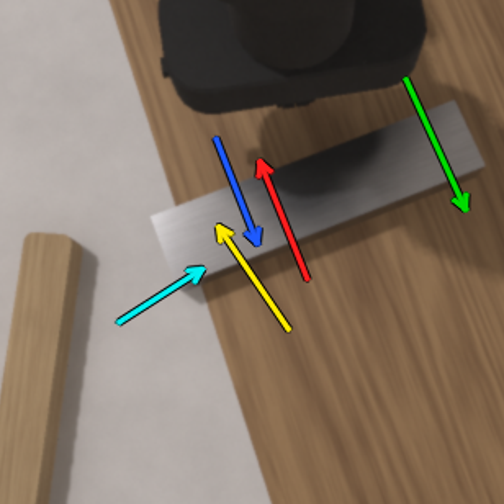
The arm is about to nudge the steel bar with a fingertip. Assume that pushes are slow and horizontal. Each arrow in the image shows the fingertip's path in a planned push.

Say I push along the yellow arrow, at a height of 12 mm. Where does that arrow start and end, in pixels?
From [288, 329] to [218, 226]

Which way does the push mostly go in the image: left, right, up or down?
up

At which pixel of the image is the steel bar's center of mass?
[318, 196]

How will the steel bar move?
It slides, and turns clockwise by about 20° (seen from above).
